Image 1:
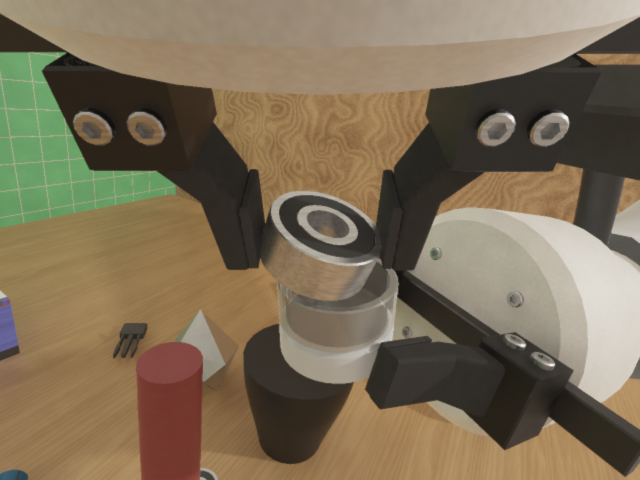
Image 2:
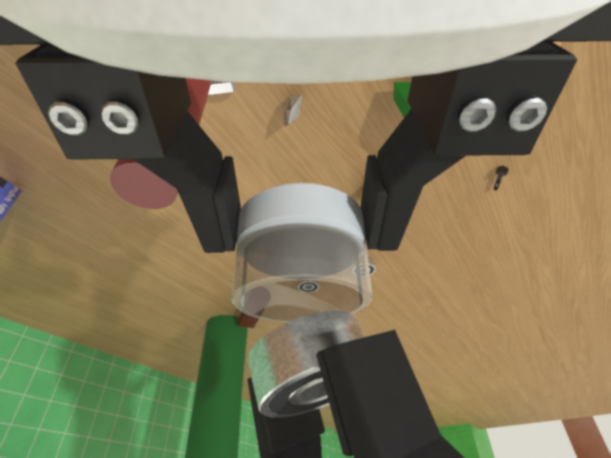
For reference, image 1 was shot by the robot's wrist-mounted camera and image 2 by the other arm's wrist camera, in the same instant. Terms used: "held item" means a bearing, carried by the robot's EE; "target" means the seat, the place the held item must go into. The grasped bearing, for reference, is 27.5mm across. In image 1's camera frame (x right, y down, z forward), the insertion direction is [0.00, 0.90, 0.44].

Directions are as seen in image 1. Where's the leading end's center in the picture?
x=313, y=258

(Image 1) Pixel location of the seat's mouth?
x=337, y=275

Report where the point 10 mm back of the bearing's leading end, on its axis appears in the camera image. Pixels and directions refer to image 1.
x=327, y=226

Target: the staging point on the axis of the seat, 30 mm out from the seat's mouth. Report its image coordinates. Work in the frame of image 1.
x=340, y=163

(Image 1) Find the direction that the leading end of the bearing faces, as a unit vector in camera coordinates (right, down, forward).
[-0.31, 0.76, 0.56]

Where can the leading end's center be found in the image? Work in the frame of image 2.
x=305, y=344

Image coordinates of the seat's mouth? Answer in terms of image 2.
x=302, y=303

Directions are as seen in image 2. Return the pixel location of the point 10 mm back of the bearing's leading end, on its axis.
x=319, y=385

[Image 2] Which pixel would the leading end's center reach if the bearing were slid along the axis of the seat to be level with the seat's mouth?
x=304, y=313

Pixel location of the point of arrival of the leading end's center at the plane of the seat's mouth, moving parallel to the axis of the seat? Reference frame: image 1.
x=314, y=284

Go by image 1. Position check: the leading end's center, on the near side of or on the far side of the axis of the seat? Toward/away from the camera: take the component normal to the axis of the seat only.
Near side

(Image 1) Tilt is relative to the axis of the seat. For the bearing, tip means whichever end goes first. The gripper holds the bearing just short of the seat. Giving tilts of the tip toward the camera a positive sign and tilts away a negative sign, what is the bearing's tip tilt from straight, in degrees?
-10°

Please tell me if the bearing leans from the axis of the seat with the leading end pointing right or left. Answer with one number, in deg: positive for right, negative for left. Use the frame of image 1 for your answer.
-18
